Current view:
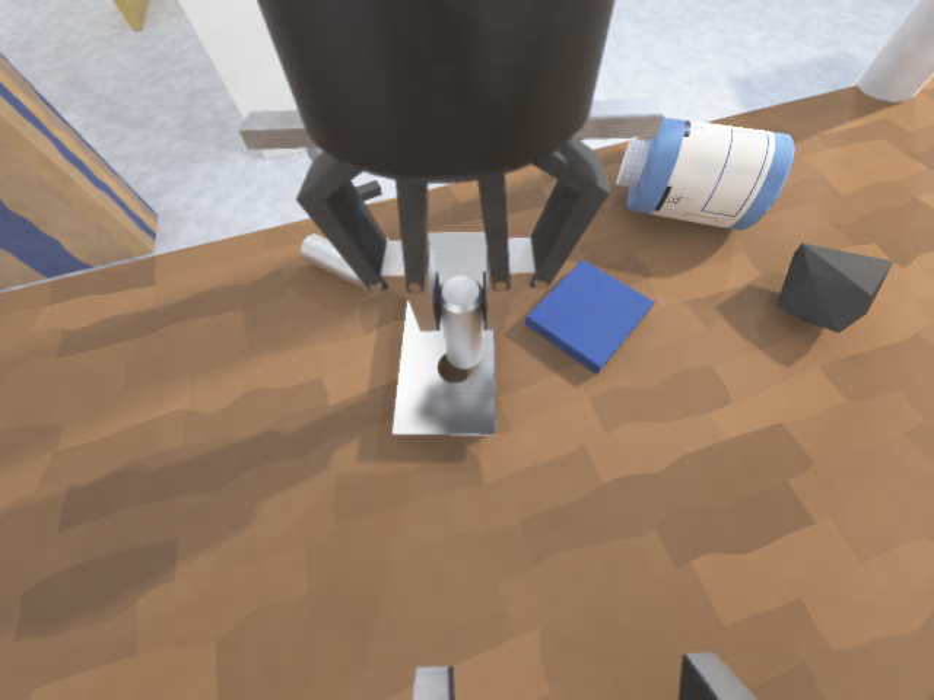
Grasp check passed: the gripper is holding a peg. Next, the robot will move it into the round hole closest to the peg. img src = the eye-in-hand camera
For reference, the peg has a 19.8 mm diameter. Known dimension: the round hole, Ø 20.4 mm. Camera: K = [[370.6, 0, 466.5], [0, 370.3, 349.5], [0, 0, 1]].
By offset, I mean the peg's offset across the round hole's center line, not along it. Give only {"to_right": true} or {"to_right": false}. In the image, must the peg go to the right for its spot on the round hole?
{"to_right": false}
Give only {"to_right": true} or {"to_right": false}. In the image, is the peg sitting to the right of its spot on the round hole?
{"to_right": true}
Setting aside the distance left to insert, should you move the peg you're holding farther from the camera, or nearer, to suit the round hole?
Nearer
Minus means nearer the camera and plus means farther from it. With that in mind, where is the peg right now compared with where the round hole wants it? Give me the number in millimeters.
+4.8 mm
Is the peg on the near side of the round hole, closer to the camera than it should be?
No
